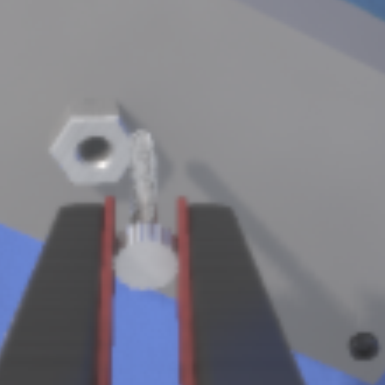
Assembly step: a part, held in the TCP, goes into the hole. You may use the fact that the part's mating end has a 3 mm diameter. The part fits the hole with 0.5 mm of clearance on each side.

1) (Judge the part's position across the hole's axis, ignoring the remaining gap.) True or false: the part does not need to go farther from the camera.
False
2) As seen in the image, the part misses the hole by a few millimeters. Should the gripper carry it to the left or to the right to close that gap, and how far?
To the left, 5.8 mm
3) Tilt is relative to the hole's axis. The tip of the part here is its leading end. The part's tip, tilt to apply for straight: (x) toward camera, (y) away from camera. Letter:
y
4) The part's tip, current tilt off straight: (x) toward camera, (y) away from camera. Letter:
x
